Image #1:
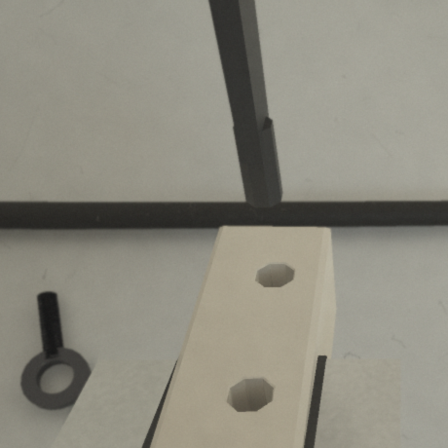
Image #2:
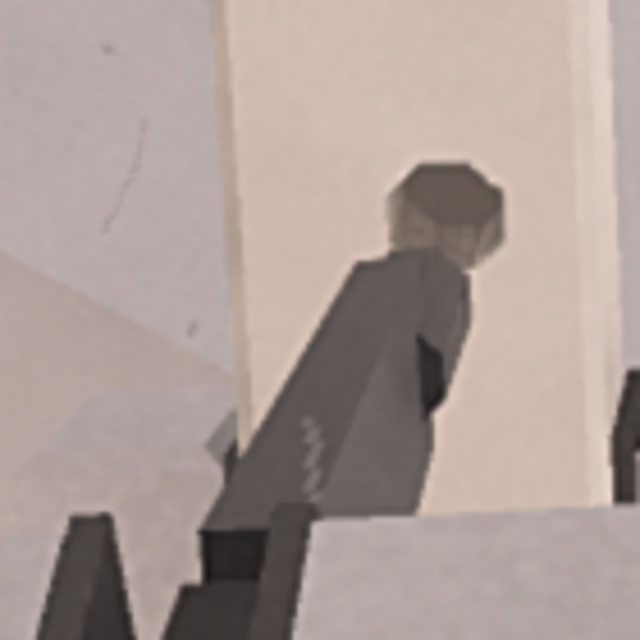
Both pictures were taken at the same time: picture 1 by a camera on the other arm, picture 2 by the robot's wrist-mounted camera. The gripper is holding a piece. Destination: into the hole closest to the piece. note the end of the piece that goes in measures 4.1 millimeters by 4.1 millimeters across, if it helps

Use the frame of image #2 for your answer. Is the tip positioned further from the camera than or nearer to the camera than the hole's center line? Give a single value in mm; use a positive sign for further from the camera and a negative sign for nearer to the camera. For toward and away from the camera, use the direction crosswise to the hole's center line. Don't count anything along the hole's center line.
-0.2
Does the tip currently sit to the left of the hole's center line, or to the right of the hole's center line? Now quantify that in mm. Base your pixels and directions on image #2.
Left, 0.1 mm
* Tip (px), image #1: x=264, y=198
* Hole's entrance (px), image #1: x=274, y=274
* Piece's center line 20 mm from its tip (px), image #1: x=238, y=33
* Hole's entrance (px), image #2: x=444, y=217
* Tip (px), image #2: x=417, y=297
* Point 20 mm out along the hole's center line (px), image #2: x=395, y=372
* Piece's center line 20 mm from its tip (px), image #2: x=347, y=479
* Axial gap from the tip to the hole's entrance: 11.6 mm
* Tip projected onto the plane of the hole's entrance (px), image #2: x=444, y=213
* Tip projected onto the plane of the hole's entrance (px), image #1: x=275, y=273
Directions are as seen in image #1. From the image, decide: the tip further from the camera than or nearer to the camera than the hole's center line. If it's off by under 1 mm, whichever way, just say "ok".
ok
